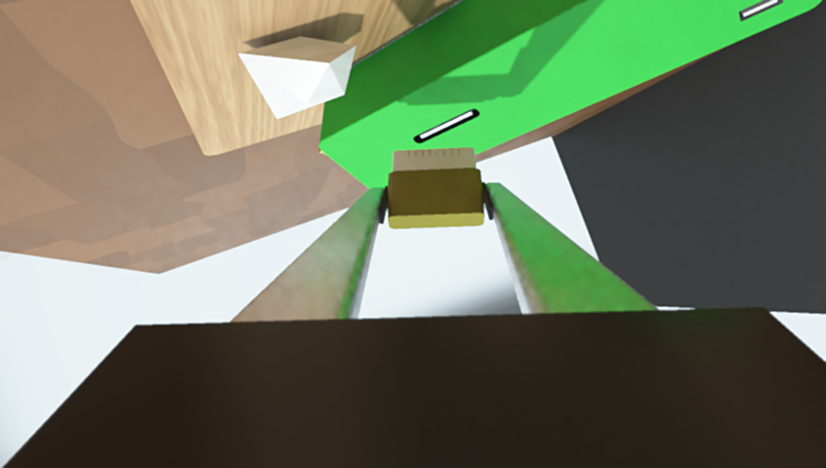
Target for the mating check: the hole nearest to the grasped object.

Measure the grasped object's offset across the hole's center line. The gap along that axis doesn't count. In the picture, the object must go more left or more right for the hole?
More right
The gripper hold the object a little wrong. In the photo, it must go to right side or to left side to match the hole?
Right side
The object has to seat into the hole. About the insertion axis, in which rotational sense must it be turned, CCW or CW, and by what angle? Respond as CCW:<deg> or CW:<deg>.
CCW:31
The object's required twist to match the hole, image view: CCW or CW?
CCW
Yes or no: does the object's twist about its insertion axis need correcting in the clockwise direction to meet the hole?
No
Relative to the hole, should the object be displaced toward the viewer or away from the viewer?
Away from the viewer
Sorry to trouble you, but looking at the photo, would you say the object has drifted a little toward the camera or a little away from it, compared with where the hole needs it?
toward
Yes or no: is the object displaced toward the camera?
Yes
